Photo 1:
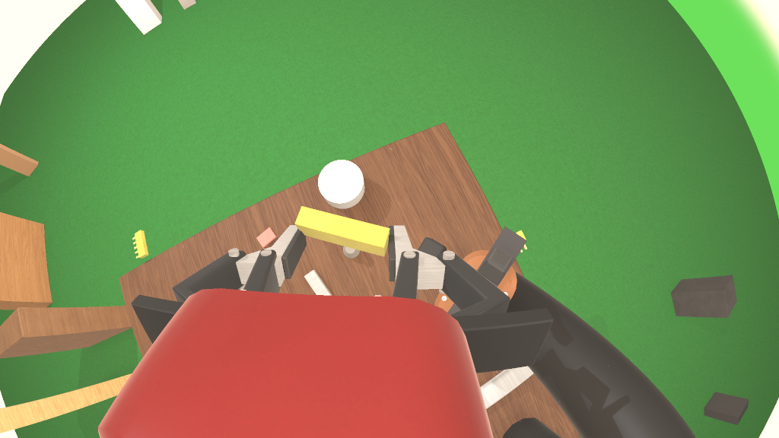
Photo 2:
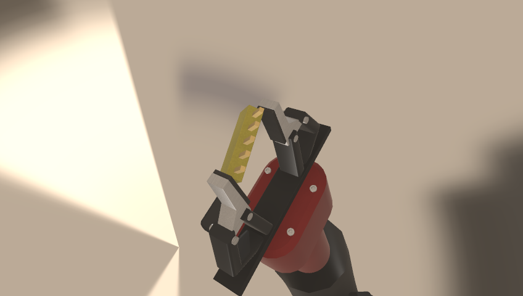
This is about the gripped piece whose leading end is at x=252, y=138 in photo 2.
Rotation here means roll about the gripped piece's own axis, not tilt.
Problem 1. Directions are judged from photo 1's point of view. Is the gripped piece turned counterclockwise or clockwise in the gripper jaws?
Clockwise
